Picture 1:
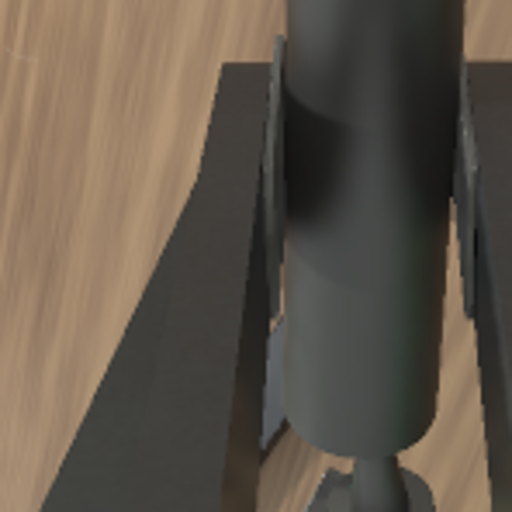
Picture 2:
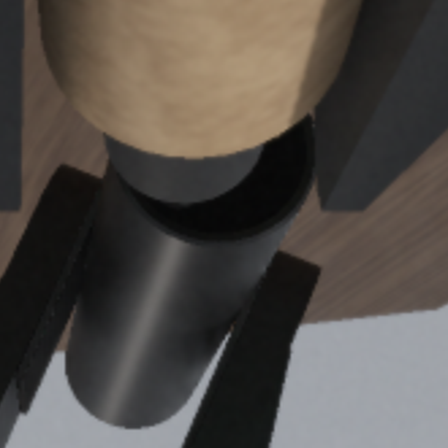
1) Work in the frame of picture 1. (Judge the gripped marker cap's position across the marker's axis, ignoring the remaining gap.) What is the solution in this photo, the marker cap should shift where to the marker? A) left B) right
B

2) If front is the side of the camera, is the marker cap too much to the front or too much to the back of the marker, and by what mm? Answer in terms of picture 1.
Too much to the back, 4.2 mm.

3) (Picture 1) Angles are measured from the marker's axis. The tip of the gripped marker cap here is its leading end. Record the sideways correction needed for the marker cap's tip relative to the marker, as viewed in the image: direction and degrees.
Right, 6°

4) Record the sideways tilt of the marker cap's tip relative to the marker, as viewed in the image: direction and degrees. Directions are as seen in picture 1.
Left, 6°

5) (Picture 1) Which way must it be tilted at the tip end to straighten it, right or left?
right
